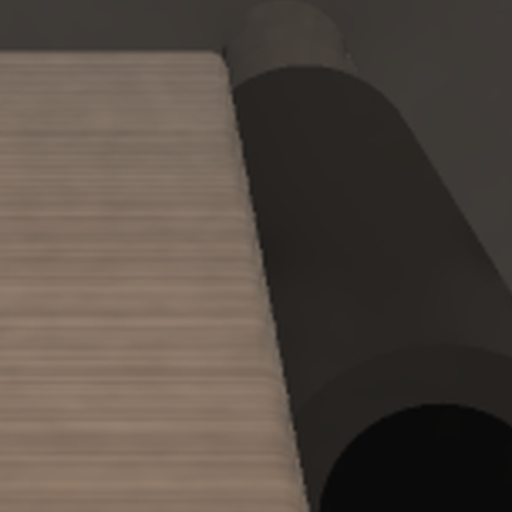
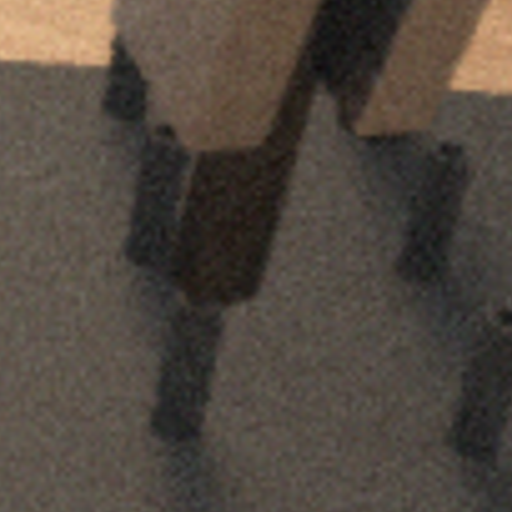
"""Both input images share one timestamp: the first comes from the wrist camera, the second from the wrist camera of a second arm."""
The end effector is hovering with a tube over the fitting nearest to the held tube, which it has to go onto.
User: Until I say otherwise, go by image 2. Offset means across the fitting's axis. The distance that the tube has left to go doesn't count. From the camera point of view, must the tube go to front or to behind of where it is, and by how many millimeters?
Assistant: To behind, 1.6 mm

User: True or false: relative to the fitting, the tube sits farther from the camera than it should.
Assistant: False

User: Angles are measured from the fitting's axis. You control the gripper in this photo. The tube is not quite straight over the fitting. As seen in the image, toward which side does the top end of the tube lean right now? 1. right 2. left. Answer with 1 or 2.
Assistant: 1

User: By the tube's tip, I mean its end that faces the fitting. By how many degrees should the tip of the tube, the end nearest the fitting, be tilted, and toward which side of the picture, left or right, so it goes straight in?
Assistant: 3° to the right

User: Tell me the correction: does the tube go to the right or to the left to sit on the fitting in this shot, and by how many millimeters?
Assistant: To the left, 1.1 millimeters

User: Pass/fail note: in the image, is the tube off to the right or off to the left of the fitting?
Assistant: Off to the right
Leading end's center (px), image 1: (302, 180)
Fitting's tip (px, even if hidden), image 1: (298, 122)
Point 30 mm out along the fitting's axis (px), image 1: (331, 261)
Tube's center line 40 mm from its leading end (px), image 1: (410, 450)
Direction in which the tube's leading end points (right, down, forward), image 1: [0.00, -0.19, 0.98]
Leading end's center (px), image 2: (213, 277)
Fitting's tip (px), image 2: (200, 299)
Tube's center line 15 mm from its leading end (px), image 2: (242, 169)
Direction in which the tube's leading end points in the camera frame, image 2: [-0.14, 0.78, 0.61]
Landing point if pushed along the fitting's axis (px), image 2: (207, 309)
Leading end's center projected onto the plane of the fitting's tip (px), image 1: (298, 162)
